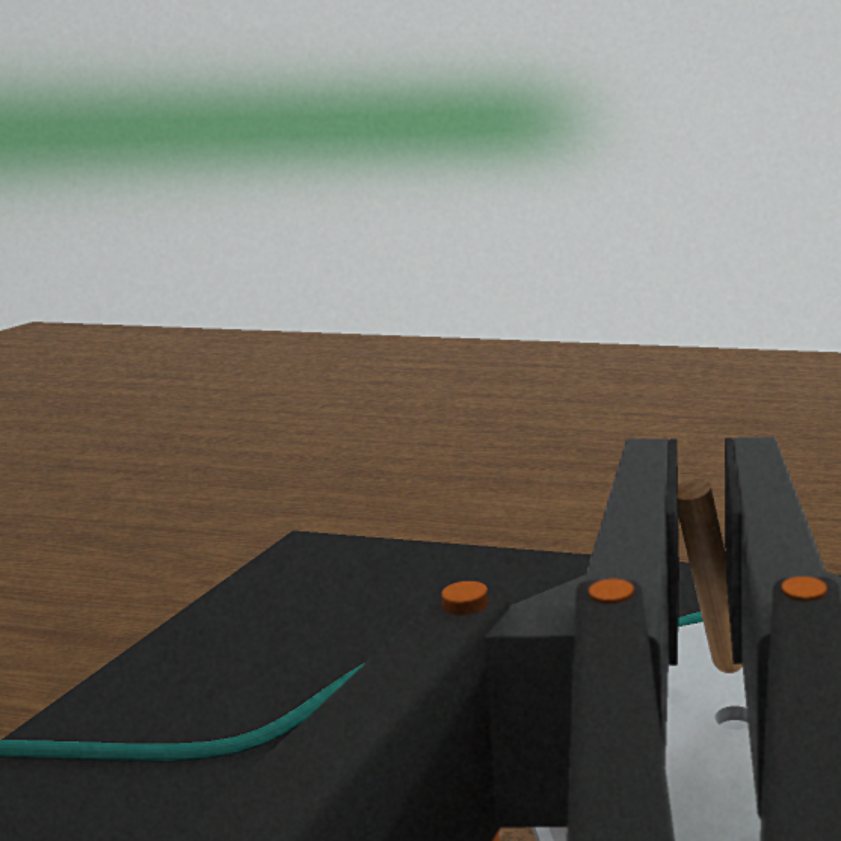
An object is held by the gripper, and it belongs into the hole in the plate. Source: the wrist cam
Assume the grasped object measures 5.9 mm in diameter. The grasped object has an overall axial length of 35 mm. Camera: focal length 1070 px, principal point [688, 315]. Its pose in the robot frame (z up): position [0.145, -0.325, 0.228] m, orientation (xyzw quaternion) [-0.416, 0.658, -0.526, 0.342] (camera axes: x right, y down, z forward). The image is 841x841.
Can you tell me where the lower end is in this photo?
[732, 668]
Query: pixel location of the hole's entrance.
[735, 717]
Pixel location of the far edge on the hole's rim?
[735, 705]
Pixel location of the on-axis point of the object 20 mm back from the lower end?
[709, 567]
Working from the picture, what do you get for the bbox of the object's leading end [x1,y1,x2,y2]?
[724, 663, 740, 674]
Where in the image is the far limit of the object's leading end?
[732, 663]
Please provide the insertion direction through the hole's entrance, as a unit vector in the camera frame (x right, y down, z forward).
[0.01, 0.98, 0.21]
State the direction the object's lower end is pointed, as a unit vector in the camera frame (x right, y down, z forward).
[0.19, 0.91, 0.36]
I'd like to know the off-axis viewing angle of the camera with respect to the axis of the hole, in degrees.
57
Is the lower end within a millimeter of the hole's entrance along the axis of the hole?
no
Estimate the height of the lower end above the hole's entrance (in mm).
5
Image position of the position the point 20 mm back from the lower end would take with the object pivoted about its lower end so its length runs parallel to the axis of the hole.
[731, 555]
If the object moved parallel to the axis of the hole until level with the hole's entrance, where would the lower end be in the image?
[732, 697]
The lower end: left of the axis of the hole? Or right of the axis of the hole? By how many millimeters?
0 mm
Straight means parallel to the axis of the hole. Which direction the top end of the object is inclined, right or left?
It is inclined to the left.
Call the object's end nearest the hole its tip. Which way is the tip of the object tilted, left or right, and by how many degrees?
Right, 10 degrees
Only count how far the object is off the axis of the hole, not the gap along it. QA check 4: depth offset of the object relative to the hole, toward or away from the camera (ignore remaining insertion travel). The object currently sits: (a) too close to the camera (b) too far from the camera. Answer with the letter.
b
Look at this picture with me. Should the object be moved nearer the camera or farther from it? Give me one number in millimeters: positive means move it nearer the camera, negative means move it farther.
+6 mm
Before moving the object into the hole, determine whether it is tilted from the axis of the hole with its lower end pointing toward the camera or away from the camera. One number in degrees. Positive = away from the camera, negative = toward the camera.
10
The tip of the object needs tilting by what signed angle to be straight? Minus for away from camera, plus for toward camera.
+10°
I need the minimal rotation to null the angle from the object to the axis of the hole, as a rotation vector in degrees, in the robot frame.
[13, 4, 0]
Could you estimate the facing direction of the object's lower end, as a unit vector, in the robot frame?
[0.07, -0.23, -0.97]
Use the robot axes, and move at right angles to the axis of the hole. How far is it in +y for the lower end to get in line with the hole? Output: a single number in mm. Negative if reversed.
2
